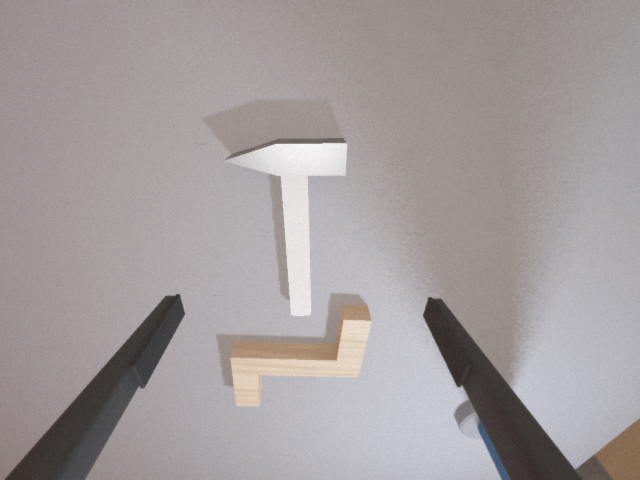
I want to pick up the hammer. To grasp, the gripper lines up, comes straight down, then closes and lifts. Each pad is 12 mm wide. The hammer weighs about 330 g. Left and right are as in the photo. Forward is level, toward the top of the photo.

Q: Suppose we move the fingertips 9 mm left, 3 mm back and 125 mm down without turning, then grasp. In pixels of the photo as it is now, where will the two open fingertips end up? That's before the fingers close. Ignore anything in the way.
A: (233, 203) and (362, 207)

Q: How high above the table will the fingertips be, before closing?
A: 9 mm

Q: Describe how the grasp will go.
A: It's held firmly, and lifts cleanly.

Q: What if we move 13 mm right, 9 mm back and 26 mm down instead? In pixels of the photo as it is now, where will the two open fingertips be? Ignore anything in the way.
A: (230, 282) and (427, 285)

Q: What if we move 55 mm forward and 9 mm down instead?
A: (156, 176) and (443, 185)

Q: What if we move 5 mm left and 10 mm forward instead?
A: (165, 286) and (418, 289)

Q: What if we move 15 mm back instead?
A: (190, 327) and (419, 328)

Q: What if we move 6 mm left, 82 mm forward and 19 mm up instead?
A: (38, 96) and (490, 115)

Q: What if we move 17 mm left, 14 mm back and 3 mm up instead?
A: (150, 332) and (387, 333)

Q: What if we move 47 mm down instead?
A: (215, 249) and (397, 252)

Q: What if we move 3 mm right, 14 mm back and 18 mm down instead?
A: (209, 300) and (413, 302)
